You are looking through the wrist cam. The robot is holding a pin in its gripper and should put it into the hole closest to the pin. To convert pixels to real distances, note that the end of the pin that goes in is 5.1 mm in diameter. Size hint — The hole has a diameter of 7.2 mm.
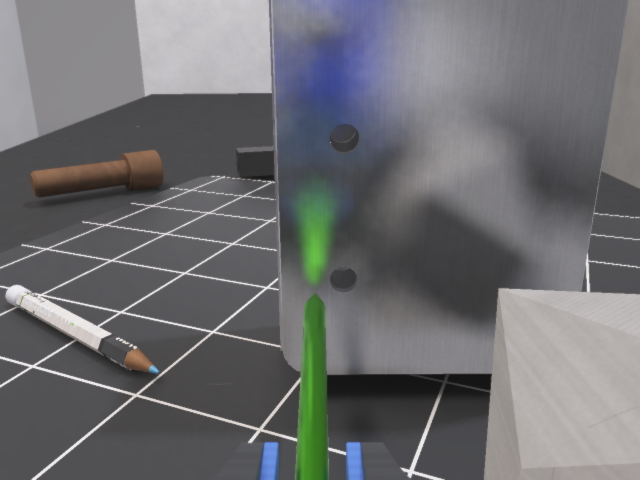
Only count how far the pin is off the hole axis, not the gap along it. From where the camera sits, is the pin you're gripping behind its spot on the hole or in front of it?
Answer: Behind
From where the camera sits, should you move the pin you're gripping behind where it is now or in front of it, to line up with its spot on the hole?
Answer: In front
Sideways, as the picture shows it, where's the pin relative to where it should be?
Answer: Too far left
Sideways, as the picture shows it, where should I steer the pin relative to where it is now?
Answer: Further right
